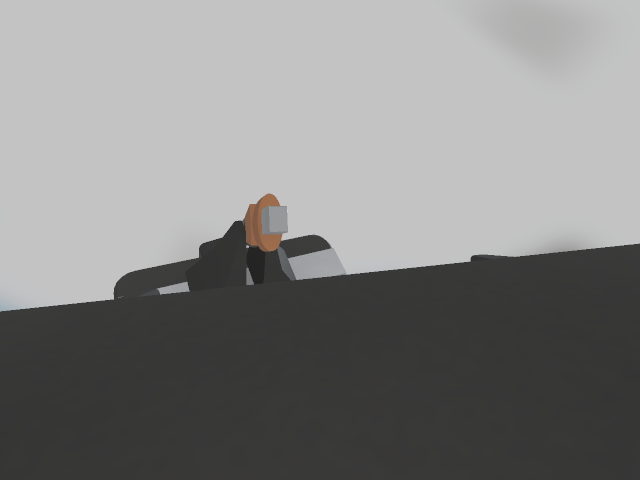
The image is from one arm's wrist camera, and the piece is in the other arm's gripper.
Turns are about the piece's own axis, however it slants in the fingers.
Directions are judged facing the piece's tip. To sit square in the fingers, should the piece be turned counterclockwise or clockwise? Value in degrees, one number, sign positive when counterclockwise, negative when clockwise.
10
